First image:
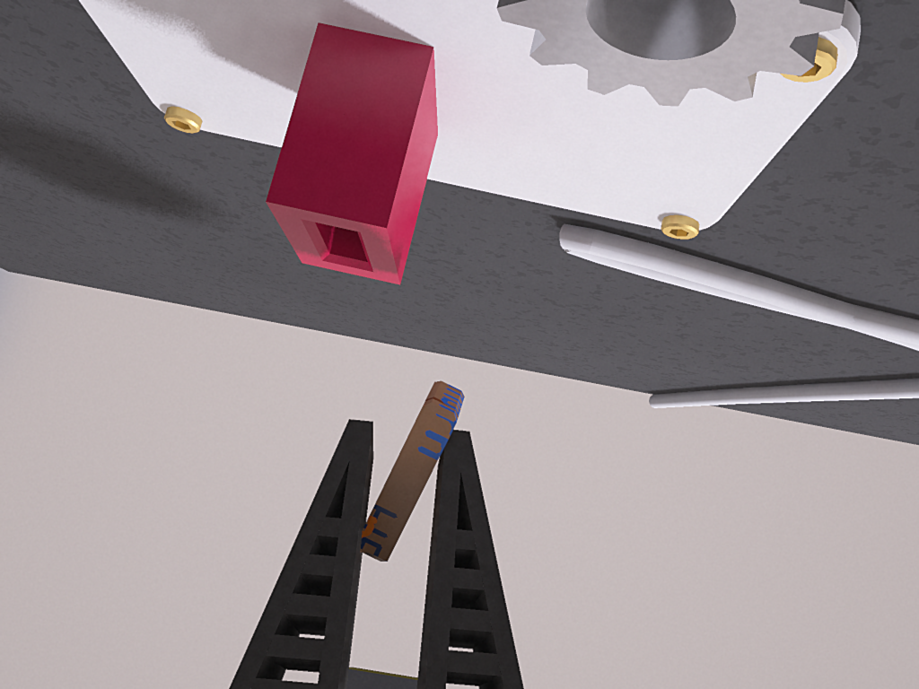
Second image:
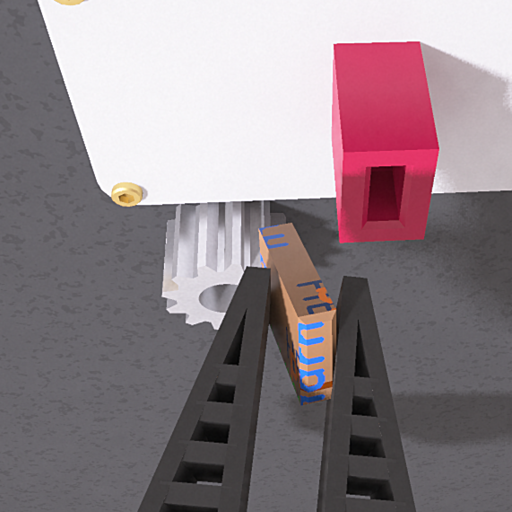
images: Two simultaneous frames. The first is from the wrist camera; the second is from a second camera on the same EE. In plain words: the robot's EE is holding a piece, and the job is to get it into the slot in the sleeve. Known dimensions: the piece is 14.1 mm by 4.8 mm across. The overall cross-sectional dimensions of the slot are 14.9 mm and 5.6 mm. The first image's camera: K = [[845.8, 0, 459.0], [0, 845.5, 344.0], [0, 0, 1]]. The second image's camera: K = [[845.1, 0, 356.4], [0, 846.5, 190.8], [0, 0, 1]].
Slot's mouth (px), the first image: (339, 247)
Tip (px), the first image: (447, 396)
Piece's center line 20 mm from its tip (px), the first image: (385, 521)
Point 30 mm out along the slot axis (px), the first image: (279, 470)
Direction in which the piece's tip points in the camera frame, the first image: [0.43, -0.88, -0.19]
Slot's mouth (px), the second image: (386, 199)
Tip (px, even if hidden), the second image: (276, 264)
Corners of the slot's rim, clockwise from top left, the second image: (371, 170), (407, 169), (399, 224), (367, 226)
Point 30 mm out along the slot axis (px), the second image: (407, 366)
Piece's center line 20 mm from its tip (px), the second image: (314, 349)
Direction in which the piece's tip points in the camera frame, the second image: [-0.32, -0.47, 0.82]
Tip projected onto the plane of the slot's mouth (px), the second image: (274, 181)
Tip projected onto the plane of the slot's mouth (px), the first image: (472, 288)
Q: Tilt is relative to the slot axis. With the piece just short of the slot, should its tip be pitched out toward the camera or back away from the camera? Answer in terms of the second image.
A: Out toward the camera
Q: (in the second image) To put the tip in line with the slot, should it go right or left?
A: Right
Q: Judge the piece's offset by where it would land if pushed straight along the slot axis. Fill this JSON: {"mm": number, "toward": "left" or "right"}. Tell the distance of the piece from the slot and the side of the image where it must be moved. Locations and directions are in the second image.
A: {"mm": 17.7, "toward": "right"}
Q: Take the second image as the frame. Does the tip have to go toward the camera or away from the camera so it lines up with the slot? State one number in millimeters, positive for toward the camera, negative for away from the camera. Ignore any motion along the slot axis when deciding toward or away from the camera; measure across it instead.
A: -6.7
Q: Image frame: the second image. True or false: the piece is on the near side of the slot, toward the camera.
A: True
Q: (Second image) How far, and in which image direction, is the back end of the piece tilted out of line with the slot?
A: 15° to the right
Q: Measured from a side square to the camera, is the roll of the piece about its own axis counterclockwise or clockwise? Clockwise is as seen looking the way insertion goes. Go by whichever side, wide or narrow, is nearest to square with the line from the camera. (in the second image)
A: Clockwise
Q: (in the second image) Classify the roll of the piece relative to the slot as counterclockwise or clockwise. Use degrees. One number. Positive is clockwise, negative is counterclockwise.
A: 3
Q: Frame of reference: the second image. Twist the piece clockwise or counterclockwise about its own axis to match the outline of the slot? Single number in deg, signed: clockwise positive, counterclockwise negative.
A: -3
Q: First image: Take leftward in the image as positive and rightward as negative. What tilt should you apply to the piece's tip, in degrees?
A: 11°
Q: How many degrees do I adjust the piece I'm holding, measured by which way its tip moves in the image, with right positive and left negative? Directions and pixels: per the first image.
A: -11°
